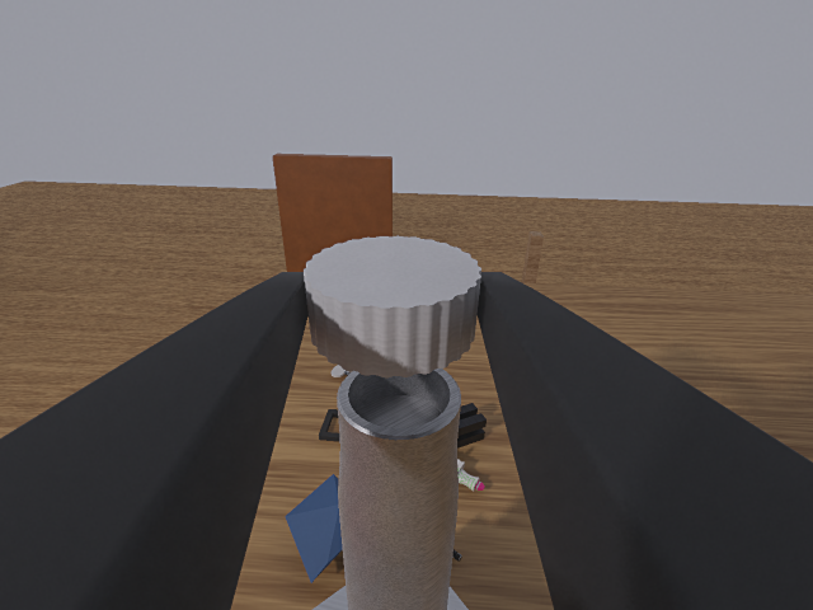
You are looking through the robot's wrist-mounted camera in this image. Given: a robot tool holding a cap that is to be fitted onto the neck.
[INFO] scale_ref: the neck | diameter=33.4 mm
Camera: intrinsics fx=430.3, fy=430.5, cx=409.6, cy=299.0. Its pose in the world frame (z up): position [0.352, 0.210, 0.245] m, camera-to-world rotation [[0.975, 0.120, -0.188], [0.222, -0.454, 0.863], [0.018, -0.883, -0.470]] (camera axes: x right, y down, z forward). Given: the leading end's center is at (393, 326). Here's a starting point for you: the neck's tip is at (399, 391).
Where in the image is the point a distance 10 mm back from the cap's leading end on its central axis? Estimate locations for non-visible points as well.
(393, 289)
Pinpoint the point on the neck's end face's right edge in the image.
(458, 391)
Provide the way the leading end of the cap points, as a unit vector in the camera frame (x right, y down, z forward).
[-0.02, 0.88, 0.47]
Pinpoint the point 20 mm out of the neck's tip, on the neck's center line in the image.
(399, 328)
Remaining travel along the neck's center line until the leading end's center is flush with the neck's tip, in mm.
22 mm
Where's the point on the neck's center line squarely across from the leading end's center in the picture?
(399, 320)
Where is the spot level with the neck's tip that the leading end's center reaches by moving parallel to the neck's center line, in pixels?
(393, 398)
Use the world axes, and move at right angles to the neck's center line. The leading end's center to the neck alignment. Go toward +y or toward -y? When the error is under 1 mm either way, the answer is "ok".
+y
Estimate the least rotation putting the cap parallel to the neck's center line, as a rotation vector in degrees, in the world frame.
[0, 0, 0]
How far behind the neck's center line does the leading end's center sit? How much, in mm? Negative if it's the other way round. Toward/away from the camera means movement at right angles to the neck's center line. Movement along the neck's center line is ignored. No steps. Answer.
-3
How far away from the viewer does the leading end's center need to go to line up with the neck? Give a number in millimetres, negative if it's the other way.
3
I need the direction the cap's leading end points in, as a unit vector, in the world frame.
[0.00, 0.00, -1.00]
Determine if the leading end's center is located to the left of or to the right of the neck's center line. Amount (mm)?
2 mm left
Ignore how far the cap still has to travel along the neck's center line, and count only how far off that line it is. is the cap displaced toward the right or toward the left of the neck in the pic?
toward the left
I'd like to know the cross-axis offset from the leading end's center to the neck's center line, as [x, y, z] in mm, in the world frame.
[0.9, 3.1, 0.0]
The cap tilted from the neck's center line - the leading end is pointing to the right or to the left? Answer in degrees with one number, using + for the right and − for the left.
0
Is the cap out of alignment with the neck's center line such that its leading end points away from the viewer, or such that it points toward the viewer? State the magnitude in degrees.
0°
